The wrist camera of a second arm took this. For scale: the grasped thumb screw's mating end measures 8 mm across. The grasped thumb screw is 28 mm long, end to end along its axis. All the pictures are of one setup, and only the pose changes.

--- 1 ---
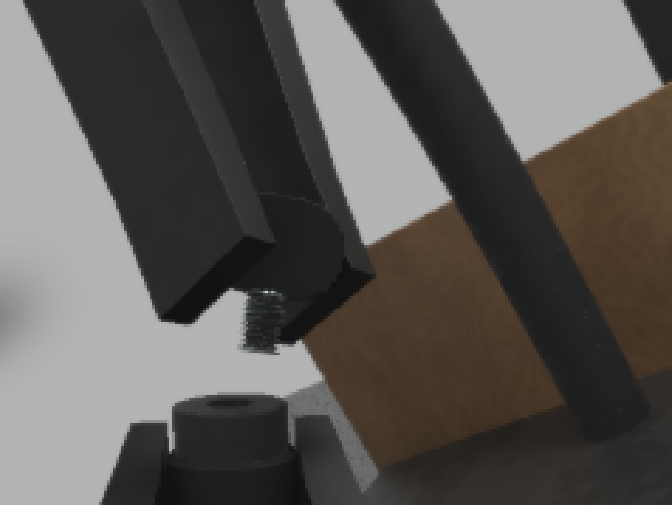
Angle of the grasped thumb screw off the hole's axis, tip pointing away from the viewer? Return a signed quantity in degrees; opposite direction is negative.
-9
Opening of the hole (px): x=229, y=403
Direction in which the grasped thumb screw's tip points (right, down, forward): [-0.15, 0.99, 0.02]

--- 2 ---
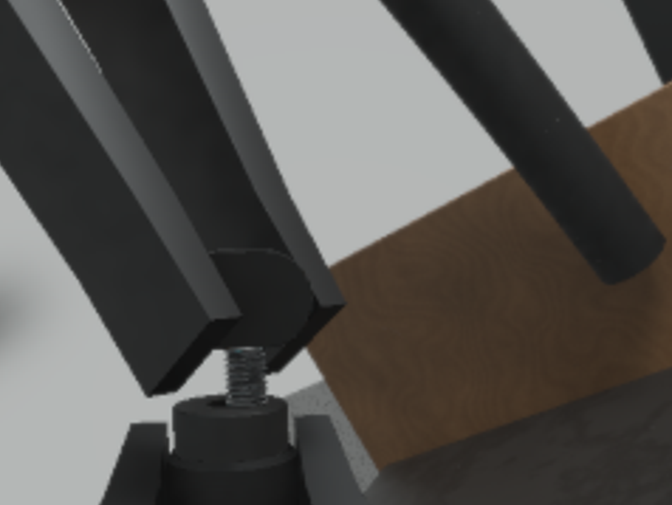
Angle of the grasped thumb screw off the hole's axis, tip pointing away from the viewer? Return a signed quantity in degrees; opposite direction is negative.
0
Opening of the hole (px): x=229, y=403
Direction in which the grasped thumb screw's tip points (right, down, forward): [0.03, 0.98, 0.19]

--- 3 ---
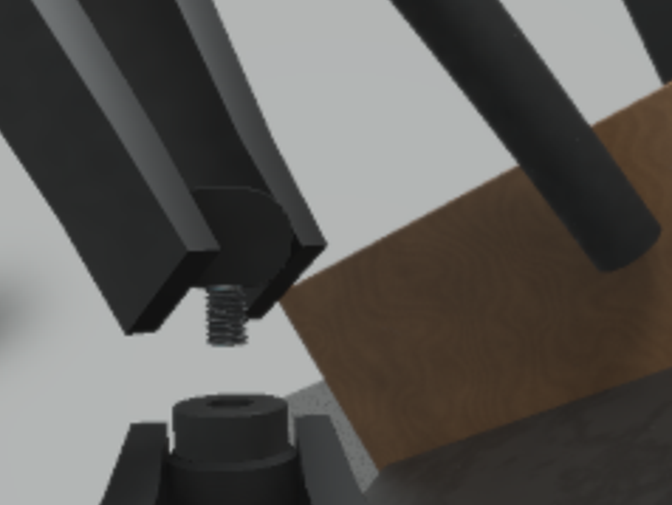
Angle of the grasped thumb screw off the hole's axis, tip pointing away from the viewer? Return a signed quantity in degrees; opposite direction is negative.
0
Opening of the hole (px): x=229, y=403
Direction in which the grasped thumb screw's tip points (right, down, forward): [0.02, 0.98, 0.19]
